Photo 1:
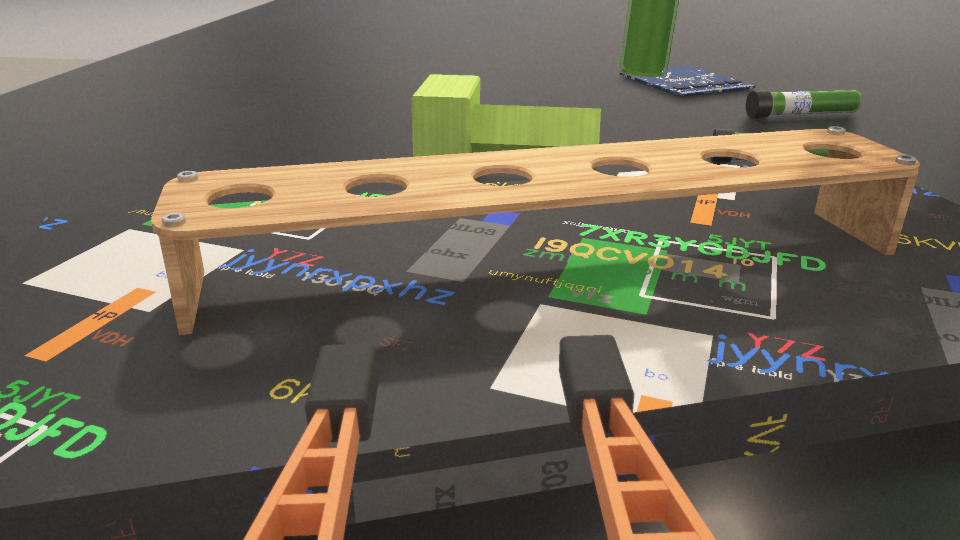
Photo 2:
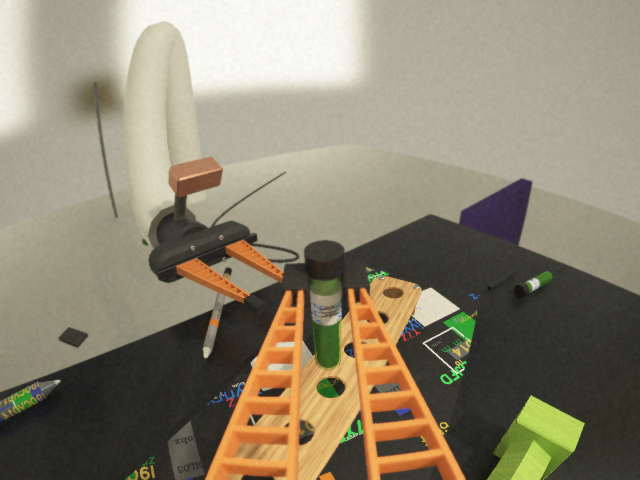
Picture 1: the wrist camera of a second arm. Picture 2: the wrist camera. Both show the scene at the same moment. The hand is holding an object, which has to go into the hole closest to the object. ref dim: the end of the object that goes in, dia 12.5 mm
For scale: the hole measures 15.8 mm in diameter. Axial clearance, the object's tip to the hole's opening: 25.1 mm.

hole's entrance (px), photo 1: (620, 166)
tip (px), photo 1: (642, 72)
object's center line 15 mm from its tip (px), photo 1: (651, 12)
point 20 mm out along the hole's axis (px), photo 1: (627, 93)
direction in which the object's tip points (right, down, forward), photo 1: [-0.06, 0.90, 0.44]
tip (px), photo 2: (328, 361)
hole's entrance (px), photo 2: (330, 386)
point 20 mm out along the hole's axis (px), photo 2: (330, 362)
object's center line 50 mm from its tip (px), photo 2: (325, 279)
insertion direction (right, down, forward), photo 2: [0.01, 0.91, 0.42]
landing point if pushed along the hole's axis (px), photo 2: (328, 391)
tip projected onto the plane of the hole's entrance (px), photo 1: (632, 164)
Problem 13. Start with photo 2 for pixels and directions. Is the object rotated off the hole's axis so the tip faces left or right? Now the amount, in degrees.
right, 1.1 degrees
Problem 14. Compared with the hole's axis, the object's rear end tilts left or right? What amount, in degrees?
left, 1.1 degrees
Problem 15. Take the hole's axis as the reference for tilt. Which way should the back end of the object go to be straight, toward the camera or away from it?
Away from the camera, by 3.0°.
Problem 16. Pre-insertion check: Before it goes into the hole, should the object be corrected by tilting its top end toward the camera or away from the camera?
Its top end should be tilted 3.0° away from the camera.
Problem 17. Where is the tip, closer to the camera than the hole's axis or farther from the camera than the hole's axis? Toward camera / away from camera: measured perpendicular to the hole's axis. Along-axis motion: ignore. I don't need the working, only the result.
closer
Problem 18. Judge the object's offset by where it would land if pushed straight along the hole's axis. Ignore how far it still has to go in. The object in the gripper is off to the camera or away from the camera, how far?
To the camera, 4.0 mm.
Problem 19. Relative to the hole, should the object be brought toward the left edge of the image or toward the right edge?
It should be brought toward the right edge.
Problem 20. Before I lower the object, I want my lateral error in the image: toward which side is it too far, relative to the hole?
The left.
